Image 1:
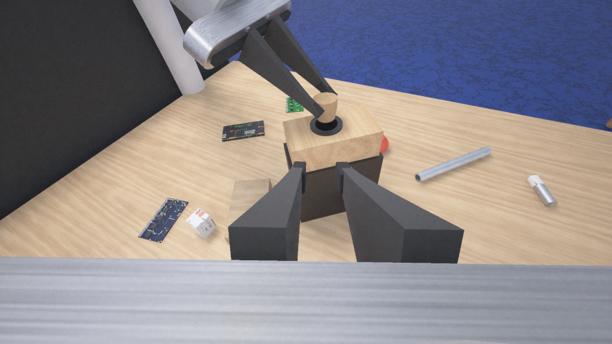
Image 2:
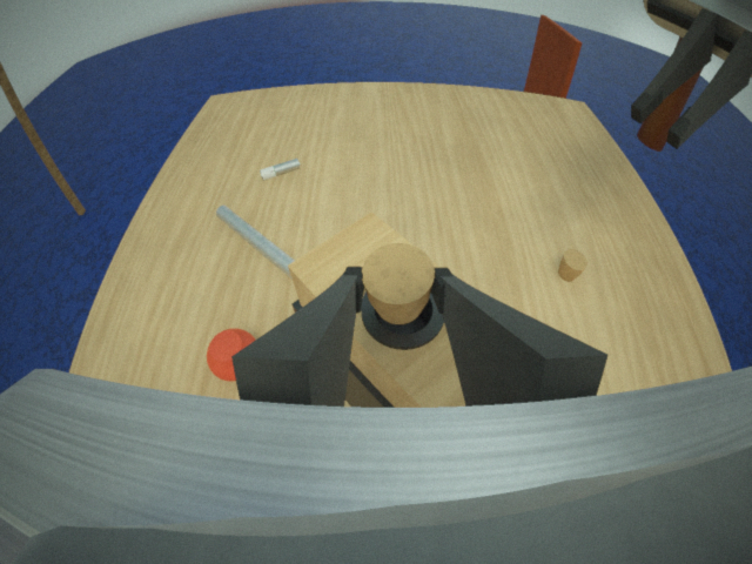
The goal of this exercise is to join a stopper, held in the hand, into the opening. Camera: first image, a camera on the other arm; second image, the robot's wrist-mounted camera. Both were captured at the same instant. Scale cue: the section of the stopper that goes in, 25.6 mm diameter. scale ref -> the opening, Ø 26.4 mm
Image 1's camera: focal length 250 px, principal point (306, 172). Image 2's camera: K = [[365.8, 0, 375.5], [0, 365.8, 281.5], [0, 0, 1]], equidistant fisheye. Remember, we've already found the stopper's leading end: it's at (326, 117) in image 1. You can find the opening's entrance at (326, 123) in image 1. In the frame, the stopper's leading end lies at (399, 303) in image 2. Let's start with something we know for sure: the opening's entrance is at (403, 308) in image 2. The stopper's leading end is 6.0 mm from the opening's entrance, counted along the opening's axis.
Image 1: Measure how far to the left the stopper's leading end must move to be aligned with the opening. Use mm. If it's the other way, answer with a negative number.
-0.1
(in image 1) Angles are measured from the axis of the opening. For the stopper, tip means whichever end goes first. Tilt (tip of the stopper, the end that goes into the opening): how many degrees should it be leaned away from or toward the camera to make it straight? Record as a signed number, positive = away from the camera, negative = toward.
5°
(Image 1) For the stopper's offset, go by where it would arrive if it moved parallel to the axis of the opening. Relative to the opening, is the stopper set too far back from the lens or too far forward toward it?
Too far back from the lens, 2.5 mm.
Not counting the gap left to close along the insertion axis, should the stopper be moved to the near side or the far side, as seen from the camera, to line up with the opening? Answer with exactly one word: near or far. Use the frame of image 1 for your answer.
near
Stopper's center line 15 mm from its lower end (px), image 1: (325, 106)
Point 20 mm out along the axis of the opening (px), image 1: (325, 108)
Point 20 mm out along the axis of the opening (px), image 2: (406, 282)
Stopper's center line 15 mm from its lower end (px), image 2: (398, 285)
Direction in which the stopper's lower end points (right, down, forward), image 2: [0.07, 0.52, 0.85]
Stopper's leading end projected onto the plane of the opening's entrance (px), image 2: (398, 310)
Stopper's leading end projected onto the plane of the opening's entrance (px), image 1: (326, 122)
